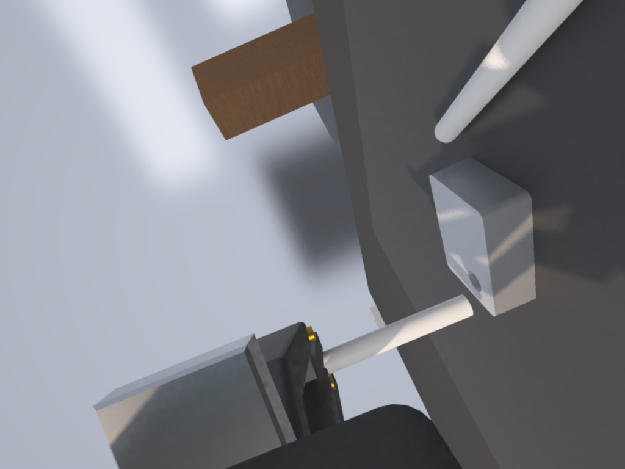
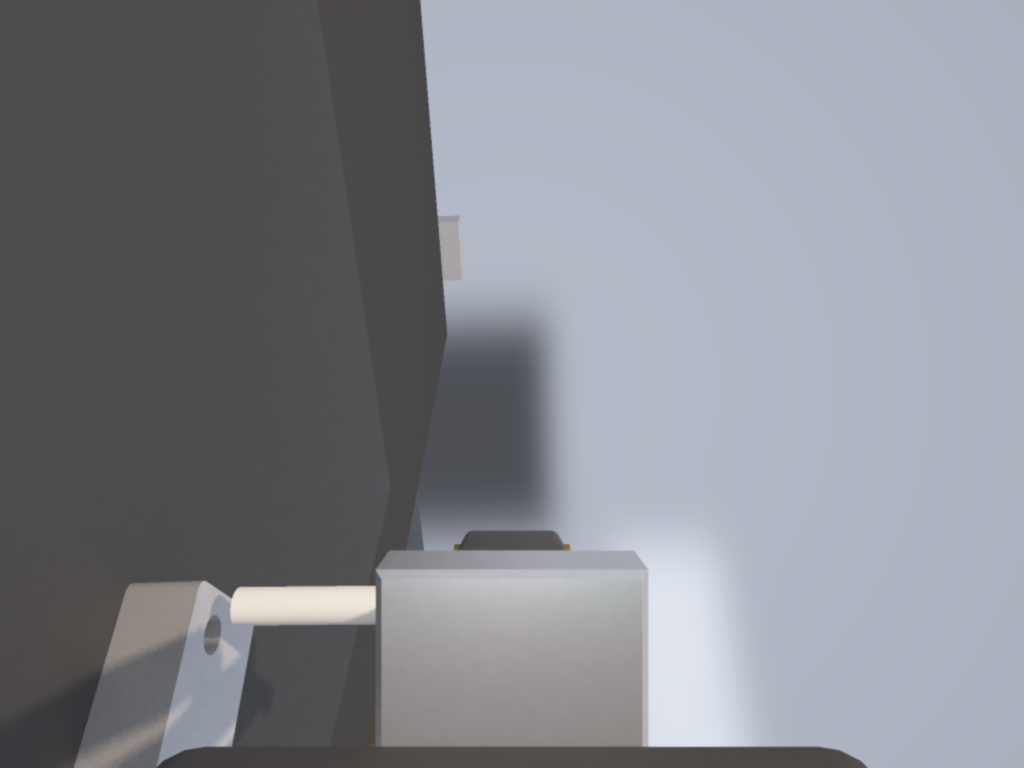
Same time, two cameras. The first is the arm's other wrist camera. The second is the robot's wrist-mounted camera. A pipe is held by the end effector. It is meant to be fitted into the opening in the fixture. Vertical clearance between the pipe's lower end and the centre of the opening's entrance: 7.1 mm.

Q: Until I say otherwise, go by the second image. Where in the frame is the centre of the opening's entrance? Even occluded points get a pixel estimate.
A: (212, 634)

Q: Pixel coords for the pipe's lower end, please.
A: (238, 606)

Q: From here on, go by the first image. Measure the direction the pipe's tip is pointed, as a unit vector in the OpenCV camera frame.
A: [0.92, -0.38, 0.00]

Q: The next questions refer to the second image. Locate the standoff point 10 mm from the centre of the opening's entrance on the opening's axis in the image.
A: (252, 633)

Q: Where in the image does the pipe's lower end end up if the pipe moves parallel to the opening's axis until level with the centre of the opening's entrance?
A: (210, 607)

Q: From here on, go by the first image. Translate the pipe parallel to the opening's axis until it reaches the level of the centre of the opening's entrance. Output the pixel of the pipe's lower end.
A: (482, 297)

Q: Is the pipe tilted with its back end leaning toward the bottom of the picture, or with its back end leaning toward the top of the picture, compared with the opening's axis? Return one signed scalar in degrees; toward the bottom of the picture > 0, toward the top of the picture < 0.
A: -1

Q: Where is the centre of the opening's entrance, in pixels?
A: (474, 281)

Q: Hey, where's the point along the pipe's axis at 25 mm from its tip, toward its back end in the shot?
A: (410, 328)

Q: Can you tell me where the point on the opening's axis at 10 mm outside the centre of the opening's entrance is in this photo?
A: (452, 291)

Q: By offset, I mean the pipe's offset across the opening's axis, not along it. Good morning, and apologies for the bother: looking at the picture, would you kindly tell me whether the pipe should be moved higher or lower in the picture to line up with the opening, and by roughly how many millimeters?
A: Higher, by 7.3 mm

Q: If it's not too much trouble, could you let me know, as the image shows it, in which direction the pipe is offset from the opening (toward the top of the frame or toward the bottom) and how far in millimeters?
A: Toward the bottom of the frame, 7.3 mm

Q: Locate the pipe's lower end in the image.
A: (466, 304)

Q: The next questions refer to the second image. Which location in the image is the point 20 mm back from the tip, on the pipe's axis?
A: (318, 605)
